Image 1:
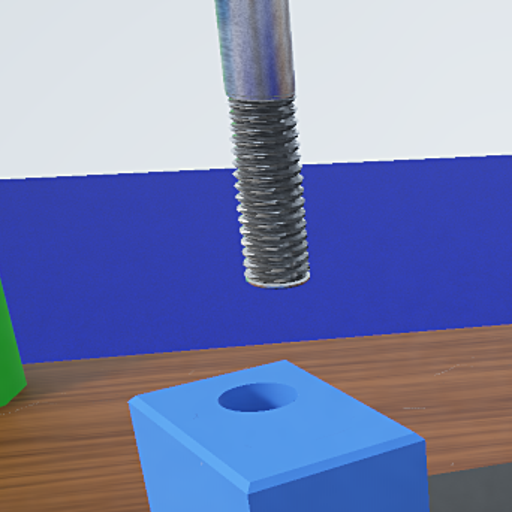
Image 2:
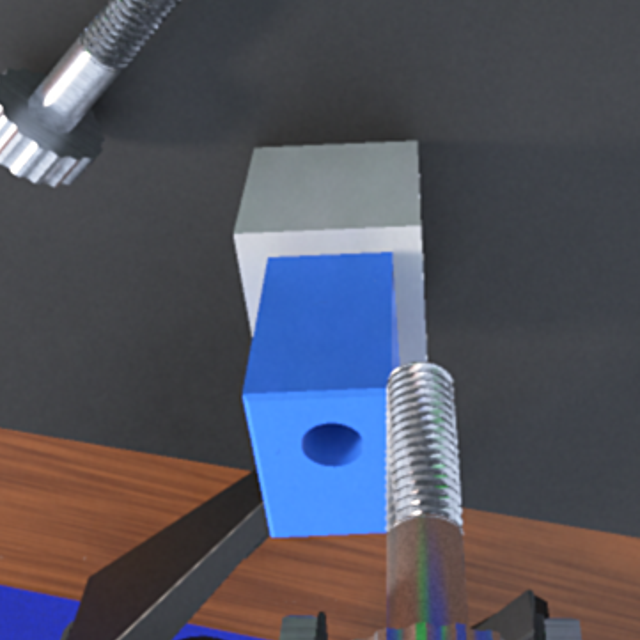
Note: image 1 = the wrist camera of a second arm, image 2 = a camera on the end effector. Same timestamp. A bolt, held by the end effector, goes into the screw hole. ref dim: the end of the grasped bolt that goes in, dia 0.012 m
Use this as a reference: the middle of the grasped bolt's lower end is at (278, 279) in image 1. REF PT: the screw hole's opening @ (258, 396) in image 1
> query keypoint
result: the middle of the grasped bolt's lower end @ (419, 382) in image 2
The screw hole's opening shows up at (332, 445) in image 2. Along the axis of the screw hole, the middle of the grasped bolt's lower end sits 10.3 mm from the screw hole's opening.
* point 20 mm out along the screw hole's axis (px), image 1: (240, 273)
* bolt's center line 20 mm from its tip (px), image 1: (267, 165)
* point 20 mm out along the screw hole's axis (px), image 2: (326, 526)
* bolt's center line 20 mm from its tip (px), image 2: (422, 474)
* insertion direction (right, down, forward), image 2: [-0.03, -0.58, 0.81]
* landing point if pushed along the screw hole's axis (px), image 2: (418, 344)
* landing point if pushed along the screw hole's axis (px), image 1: (284, 333)
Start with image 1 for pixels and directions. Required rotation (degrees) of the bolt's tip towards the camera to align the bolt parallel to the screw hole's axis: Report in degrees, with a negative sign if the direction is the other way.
3.4
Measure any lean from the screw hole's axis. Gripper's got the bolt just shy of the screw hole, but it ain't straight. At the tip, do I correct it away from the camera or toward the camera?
Toward
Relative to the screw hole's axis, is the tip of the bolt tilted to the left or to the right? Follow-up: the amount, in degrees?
1.5° left
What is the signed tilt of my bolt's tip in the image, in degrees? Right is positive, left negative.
-1.5°
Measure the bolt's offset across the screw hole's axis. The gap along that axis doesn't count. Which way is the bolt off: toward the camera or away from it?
Away from the camera, 31 mm.
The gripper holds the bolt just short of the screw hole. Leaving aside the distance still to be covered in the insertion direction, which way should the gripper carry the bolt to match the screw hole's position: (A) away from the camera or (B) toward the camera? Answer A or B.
B
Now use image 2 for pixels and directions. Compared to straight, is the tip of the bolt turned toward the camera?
Yes
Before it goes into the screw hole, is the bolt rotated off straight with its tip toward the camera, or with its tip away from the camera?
It's rotated with its tip toward the camera.
